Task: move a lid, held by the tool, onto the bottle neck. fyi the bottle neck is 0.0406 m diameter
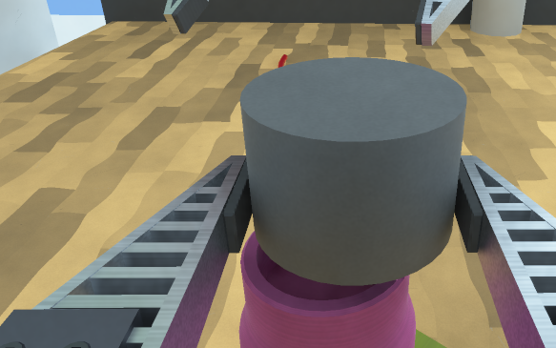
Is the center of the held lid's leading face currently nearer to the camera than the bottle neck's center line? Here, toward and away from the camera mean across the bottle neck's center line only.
Yes
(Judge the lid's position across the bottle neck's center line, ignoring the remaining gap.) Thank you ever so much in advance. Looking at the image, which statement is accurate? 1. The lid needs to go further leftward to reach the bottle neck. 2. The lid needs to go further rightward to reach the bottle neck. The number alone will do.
1
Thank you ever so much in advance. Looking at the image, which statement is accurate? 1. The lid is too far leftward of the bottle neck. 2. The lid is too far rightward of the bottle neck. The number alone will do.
2
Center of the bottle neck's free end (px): (326, 247)
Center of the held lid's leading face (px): (353, 214)
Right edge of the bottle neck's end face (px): (406, 245)
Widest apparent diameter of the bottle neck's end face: 164 px
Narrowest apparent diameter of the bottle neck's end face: 109 px
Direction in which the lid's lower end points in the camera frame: [-0.01, 0.90, 0.43]
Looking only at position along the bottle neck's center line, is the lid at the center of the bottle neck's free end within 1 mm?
No
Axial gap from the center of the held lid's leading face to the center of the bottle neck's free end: 10.1 mm
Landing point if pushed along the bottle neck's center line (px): (353, 248)
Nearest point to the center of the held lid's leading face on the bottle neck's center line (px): (325, 212)
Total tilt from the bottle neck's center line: 0°
